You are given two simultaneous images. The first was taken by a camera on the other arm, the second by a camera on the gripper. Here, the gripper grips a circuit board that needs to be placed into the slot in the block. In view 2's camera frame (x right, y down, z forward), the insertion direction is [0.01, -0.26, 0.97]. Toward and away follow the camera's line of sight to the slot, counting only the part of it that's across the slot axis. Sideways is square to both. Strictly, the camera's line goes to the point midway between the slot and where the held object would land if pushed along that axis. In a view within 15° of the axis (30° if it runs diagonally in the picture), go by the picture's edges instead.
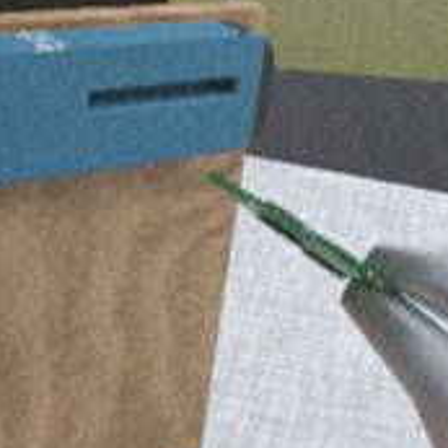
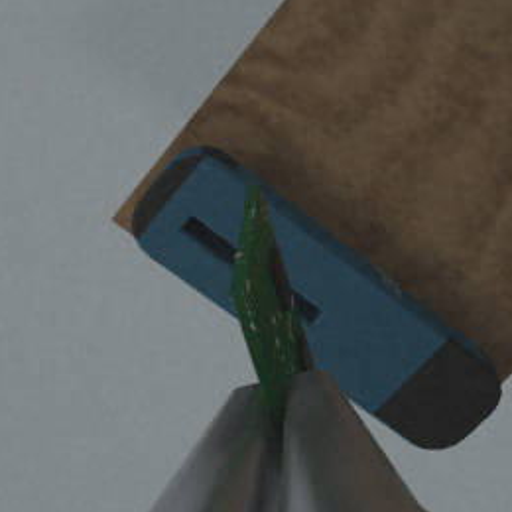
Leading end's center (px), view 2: [282, 275]
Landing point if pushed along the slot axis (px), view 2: [282, 212]
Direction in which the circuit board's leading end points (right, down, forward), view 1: [-0.57, -0.34, 0.75]
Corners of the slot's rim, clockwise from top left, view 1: [90, 93], [238, 78], [235, 95], [88, 111]
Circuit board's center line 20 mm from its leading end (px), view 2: [281, 353]
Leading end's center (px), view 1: [259, 213]
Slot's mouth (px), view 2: [253, 272]
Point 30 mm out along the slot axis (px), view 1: [270, 150]
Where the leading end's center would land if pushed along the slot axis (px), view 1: [173, 160]
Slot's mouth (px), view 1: [166, 94]

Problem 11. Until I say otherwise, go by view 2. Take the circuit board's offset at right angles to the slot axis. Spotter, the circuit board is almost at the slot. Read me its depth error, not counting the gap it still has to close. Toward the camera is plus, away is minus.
+13.2 mm
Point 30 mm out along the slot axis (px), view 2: [244, 364]

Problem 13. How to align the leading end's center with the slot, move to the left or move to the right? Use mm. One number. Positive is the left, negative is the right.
5.0

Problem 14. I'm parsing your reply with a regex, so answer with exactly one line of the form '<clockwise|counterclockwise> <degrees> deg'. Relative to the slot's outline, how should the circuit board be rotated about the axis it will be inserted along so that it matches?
counterclockwise 35 deg

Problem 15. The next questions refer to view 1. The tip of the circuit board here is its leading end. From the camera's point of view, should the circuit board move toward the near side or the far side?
Toward the near side.

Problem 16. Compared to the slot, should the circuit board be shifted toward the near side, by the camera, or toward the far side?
Toward the near side, 9.8 mm.
